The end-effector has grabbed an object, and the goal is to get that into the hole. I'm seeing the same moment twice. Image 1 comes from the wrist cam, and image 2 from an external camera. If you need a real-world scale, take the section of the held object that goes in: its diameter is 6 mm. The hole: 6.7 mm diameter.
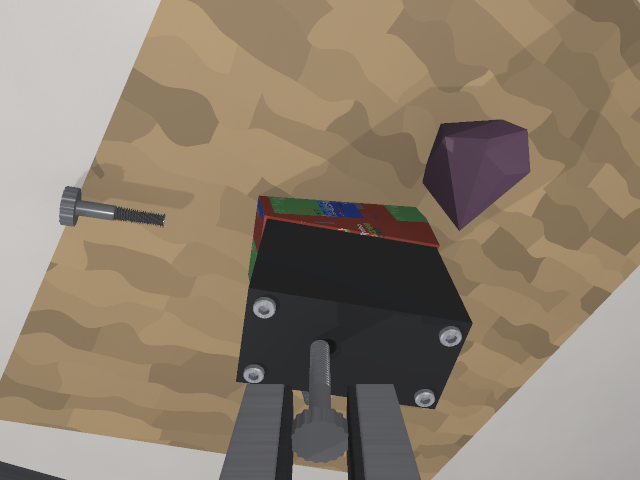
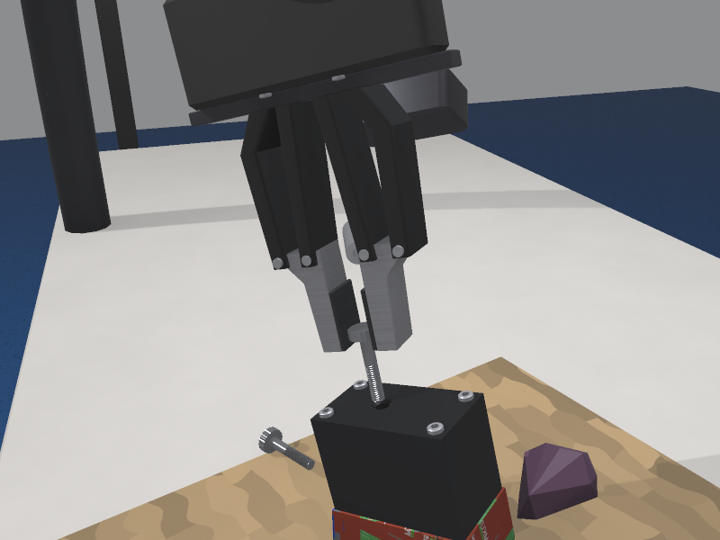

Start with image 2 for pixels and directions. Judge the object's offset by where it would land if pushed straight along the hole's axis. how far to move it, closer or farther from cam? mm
closer, 2.9 mm

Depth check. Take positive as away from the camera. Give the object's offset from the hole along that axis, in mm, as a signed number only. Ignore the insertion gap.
+2.9
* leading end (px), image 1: (319, 347)
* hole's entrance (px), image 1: (326, 349)
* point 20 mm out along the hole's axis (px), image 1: (327, 399)
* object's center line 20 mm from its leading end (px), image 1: (319, 395)
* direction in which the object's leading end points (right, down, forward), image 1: [0.00, -0.43, 0.90]
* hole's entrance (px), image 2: (381, 404)
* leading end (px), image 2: (378, 399)
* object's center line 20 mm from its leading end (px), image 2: (369, 358)
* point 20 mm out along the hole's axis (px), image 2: (371, 363)
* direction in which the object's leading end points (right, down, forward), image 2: [0.20, 0.95, 0.23]
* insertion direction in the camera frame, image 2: [0.22, 0.94, 0.26]
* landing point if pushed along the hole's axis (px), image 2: (379, 401)
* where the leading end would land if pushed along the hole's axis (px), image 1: (319, 344)

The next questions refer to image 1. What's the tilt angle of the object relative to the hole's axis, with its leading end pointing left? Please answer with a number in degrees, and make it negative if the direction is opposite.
0
